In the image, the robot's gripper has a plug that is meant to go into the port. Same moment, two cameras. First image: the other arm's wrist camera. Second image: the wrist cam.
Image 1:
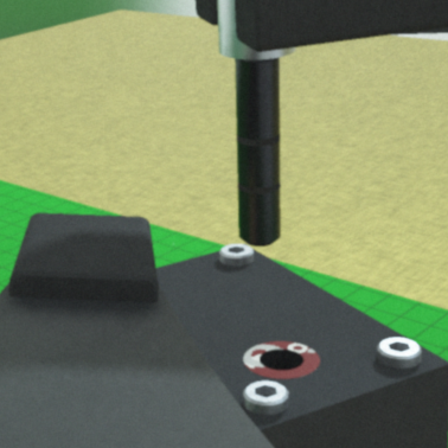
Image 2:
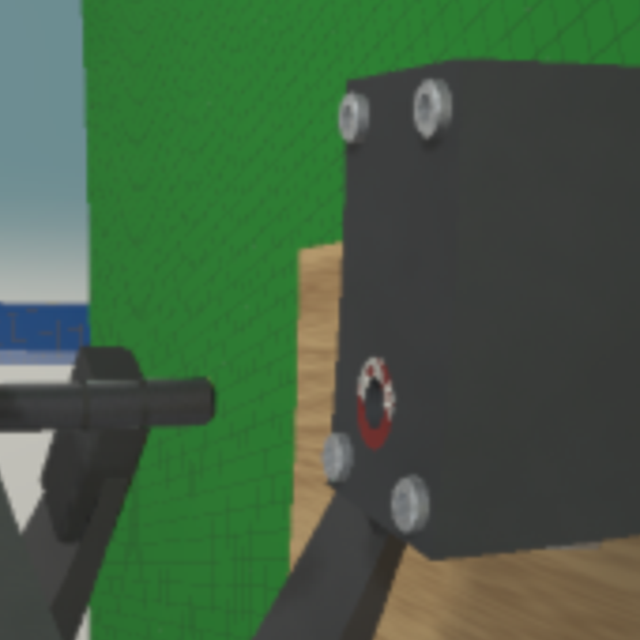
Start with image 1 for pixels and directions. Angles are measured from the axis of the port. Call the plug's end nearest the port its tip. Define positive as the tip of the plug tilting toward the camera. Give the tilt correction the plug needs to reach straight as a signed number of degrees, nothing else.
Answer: 2
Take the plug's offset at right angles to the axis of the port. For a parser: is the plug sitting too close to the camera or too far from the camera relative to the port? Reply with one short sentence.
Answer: It is too close to the camera.
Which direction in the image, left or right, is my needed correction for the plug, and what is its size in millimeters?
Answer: Right, 2.9 mm
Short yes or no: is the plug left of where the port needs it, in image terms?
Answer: Yes
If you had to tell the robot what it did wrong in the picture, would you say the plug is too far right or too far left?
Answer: I'd say it's too far left.
